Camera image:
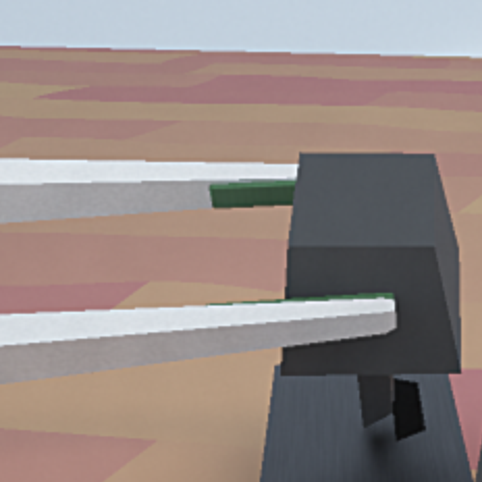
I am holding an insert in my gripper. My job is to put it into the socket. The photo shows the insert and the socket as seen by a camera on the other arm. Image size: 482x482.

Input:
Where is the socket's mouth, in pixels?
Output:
(407, 406)

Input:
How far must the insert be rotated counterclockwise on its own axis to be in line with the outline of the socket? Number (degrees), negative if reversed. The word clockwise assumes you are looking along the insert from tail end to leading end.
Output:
5

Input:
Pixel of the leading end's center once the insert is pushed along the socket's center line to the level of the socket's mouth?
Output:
(383, 399)

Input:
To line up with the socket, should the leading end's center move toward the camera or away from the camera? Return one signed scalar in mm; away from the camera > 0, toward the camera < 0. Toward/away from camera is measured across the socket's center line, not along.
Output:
-4.3

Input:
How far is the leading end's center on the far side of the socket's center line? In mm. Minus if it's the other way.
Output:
4.3

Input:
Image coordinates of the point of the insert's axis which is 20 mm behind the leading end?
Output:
(373, 285)

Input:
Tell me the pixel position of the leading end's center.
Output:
(380, 369)

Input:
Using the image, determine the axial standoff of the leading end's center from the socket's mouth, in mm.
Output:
6.1

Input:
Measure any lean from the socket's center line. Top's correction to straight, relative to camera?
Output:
23° away from the camera.

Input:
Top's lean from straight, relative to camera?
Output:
23° toward the camera.

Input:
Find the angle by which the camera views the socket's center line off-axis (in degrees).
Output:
69

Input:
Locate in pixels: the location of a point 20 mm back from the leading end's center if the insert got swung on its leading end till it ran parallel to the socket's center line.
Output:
(371, 264)

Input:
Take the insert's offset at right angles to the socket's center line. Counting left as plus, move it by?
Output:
-4.2 mm

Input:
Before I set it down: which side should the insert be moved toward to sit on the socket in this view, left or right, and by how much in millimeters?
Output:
Right, 4.2 millimeters

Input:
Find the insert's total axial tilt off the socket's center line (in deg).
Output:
23
